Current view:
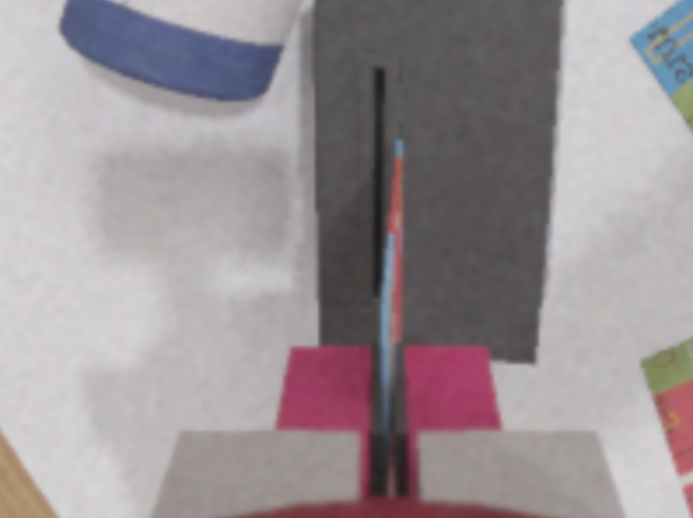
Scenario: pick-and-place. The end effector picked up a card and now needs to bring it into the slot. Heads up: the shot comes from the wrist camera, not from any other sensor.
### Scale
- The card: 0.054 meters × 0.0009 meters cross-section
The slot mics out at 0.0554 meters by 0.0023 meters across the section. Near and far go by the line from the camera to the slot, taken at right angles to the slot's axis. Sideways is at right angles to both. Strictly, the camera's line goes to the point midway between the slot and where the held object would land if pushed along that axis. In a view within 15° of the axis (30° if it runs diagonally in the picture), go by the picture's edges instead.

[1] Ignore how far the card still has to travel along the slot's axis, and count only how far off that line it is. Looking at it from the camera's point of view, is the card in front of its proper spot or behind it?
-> behind

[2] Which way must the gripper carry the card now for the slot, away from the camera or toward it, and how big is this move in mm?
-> Toward the camera, 10.1 mm.

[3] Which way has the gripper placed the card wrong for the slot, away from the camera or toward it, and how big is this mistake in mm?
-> Away from the camera, 10.1 mm.

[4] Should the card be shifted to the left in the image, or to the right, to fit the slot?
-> It should be shifted to the left.

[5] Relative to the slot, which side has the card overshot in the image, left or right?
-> Right

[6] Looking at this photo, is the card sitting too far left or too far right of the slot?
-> It's sitting too far right.

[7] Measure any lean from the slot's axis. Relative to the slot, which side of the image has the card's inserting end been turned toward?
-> Left

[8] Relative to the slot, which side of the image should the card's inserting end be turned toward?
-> Right

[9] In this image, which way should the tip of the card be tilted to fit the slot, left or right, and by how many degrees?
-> Right, 5.8 degrees
